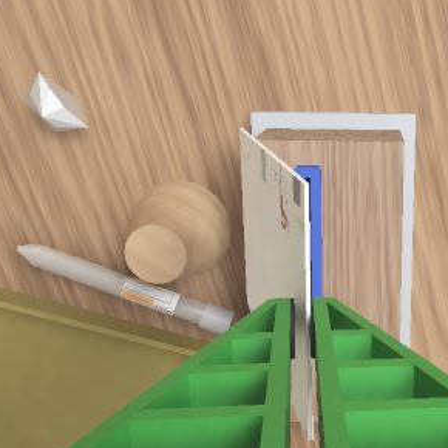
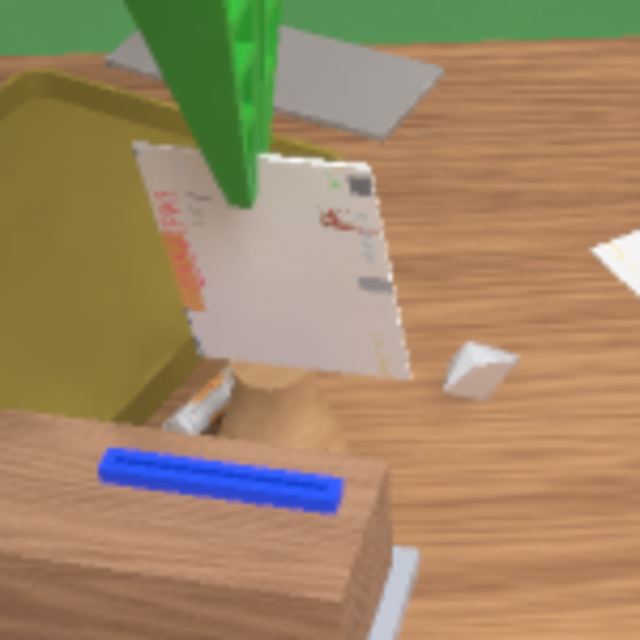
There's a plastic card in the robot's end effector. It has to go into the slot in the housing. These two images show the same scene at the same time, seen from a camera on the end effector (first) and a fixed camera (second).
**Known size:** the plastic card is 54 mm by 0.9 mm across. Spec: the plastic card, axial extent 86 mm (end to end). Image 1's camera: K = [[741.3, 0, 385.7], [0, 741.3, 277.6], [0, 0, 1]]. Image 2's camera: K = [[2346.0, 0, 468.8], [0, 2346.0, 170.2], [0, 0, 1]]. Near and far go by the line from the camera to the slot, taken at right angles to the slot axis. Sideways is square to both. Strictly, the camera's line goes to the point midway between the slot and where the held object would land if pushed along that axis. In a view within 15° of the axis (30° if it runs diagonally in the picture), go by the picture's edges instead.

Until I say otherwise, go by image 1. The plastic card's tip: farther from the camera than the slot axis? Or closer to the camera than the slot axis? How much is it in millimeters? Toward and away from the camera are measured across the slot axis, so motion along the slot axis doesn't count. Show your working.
Image 1: tip at (244, 219), slot at (308, 258)
Image 2: tip at (305, 367), slot at (219, 473)
Let g be the gap along the axis, d the offset away from image 1's camera, and s the offset to the right in image 1
s ≈ -23.5 mm
In image 1 it looks -6.0 mm out along the axis: 0.28 g + 0.95 d + 0.16 s = -6.0
In image 2 it looks 23.7 mm out along the axis: 0.74 g + 0.49 d - 0.47 s = 23.7
Solving: g = 23.2 mm, d = -9.2 mm
Final answer: Closer, 9.2 mm

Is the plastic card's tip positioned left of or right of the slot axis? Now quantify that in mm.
Left, 23.5 mm

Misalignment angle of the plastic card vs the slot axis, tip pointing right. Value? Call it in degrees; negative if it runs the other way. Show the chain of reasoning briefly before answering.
Tip at (244, 219)
50 mm back along its center line: (275, 266)
If it were straight, that would be at (210, 265)
The difference has a component of 58.7 px right
At about 4.26 px/mm, that's 58.7 / 4.26 = 13.8 mm
Its back end leans asin(13.8 / 50) = 16° that way, so its tip points left
Final answer: -16
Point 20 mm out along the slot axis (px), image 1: (303, 275)
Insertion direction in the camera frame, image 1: [-0.02, -0.30, 0.95]
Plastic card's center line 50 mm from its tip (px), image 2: (274, 250)
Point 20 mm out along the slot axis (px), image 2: (213, 413)
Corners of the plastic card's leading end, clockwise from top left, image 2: (206, 354), (406, 376), (405, 380), (205, 357)
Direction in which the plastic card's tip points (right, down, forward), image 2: [0.09, 0.61, 0.79]
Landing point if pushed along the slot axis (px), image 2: (310, 437)
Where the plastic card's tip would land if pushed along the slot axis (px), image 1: (256, 203)
